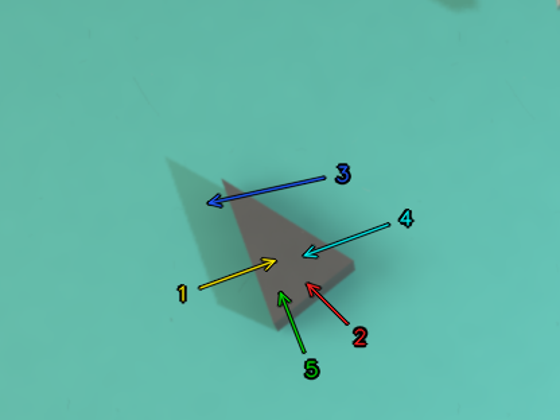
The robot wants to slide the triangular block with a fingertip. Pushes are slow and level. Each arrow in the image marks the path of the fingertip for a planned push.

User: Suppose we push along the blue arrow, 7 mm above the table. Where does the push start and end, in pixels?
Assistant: From [324, 177] to [209, 203]

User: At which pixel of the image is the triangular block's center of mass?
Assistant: [284, 258]

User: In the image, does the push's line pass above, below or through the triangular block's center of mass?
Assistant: Above it

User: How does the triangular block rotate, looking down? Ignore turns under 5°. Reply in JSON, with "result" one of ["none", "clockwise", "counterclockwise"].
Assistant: {"result": "counterclockwise"}
